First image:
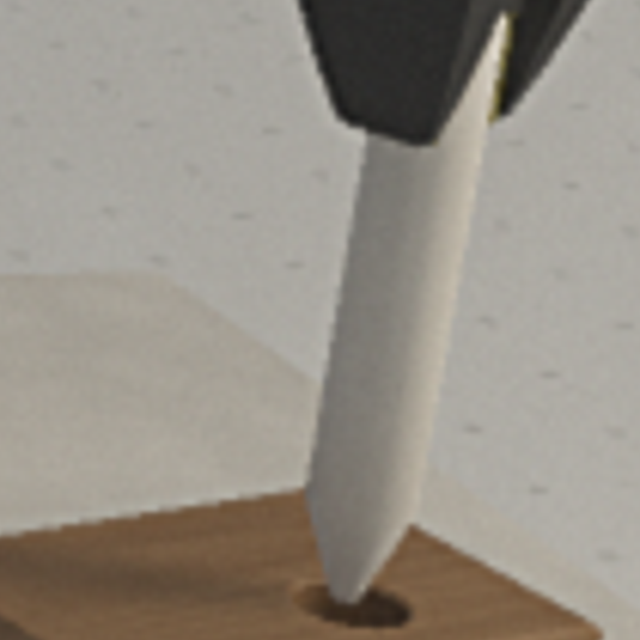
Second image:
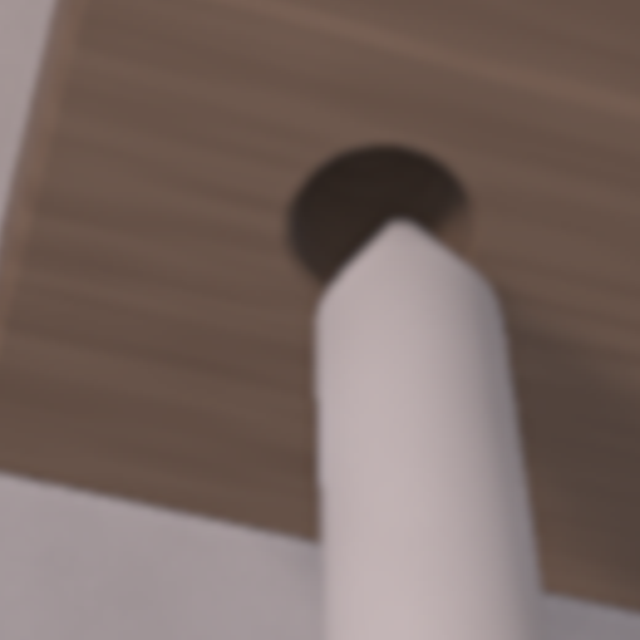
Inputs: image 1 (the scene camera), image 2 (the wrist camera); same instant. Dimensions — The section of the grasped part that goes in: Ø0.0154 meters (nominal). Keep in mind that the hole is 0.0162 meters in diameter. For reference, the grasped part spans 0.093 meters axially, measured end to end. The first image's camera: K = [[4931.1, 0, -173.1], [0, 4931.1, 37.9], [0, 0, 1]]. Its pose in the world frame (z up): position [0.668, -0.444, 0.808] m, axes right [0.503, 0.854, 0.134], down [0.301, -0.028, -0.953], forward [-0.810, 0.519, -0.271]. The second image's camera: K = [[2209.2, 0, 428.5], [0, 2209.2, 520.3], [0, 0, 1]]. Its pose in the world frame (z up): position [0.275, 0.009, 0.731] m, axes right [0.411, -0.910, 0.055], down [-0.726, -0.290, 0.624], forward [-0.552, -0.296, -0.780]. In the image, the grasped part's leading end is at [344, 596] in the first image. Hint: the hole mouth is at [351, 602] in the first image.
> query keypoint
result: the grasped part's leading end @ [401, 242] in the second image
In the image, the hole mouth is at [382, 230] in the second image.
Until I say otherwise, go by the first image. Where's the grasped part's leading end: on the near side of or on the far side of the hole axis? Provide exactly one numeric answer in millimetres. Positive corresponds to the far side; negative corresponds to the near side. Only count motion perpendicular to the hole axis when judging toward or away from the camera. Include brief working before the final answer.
The first image: tip at [344, 596], hole at [351, 602]
The second image: tip at [401, 242], hole at [382, 230]
Let g be the gap along the axis, d the offset away from the first image's camera, and s the offset to the right in the first image
s ≈ -1.1 mm
In the first image it looks 0.7 mm out along the axis: 0.93 g + 0.36 d = 0.7
In the second image it looks 1.6 mm across the axis (right is positive): -0.92 d - 0.39 s = 1.6
Solving: g = 1.2 mm, d = -1.3 mm
Answer: -1.3
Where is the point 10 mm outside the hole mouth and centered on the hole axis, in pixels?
[363, 534]
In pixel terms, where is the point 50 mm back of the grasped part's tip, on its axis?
[405, 248]
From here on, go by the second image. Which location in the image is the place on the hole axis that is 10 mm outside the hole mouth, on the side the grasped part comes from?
[386, 292]
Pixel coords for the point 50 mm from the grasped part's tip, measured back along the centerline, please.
[434, 615]
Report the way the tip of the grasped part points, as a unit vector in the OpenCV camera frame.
[-0.06, -0.62, 0.78]
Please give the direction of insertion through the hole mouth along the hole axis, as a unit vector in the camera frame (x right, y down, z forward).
[-0.06, -0.62, 0.78]
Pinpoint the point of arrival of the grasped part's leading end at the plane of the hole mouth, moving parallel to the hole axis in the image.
[401, 234]
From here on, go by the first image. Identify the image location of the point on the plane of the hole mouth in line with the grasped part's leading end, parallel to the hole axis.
[342, 604]
